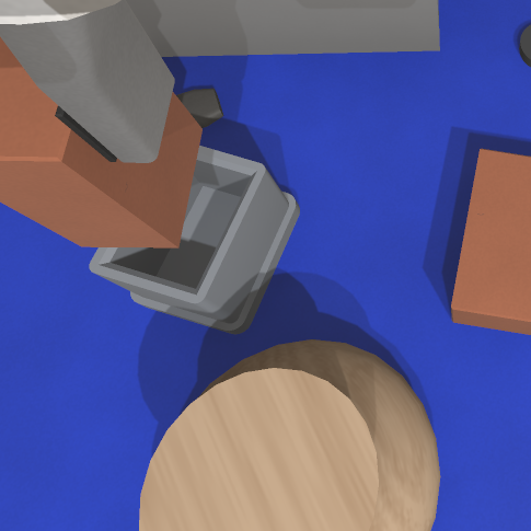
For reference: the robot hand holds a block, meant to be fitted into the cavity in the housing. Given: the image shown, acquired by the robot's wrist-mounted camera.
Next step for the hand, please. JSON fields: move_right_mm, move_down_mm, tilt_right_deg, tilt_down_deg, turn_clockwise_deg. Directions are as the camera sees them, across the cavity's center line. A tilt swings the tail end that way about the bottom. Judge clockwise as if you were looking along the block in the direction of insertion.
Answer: {"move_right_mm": 0.0, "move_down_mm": -0.1, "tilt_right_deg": 0, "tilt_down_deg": 0, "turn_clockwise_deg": 16}
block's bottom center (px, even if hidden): (145, 186)
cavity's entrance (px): (180, 215)
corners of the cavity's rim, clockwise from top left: (168, 149), (249, 173), (193, 287), (106, 260)
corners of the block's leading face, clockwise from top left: (116, 130), (200, 132), (177, 246), (86, 245)
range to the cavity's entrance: 19.4 cm
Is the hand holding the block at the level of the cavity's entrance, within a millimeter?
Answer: no
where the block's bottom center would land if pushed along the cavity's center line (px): (180, 216)
